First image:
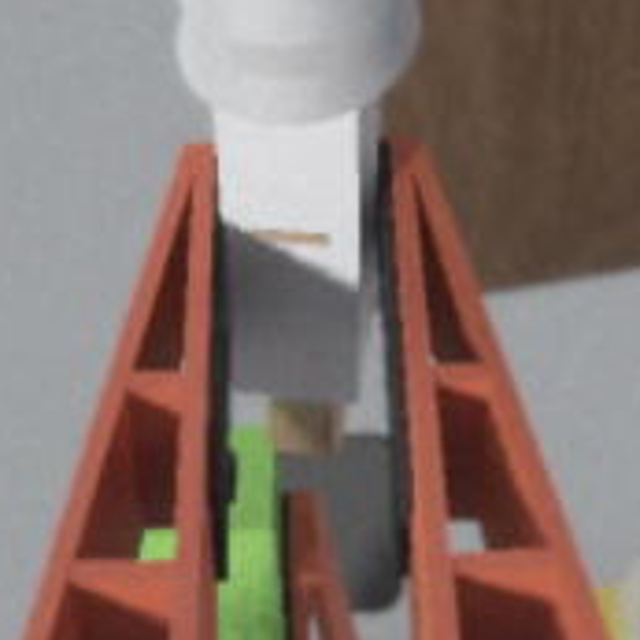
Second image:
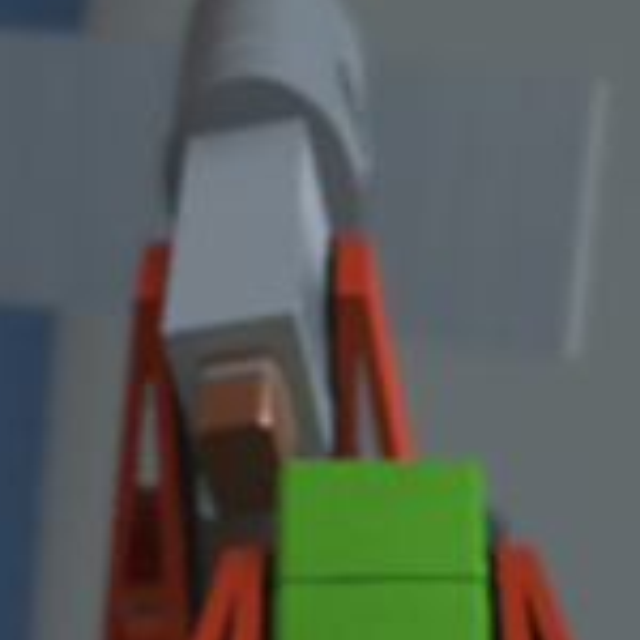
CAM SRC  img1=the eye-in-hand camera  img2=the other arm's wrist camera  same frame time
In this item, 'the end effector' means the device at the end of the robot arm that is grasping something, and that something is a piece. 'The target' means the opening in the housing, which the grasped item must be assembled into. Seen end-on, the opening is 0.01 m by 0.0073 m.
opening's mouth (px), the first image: (198, 477)
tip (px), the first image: (310, 418)
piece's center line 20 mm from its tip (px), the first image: (305, 256)
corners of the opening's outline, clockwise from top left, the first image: (163, 448), (237, 446), (235, 507), (157, 509)
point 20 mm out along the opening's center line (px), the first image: (185, 296)
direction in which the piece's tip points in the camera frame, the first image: [0.02, 0.78, 0.63]
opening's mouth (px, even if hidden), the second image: (379, 533)
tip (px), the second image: (242, 471)
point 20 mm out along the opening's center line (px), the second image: (377, 347)
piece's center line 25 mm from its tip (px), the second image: (254, 300)
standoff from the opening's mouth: 6 mm
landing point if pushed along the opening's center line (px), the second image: (239, 535)
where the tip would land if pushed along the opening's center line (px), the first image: (311, 474)
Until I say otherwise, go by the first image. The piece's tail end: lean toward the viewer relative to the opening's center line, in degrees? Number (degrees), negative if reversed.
12
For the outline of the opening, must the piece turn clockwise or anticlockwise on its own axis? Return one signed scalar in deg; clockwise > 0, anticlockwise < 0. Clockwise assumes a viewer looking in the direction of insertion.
-9
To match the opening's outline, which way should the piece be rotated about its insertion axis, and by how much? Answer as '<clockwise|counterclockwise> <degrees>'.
counterclockwise 9
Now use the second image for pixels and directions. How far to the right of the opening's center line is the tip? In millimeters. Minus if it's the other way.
-11
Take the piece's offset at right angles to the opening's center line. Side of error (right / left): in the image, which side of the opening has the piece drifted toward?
Left
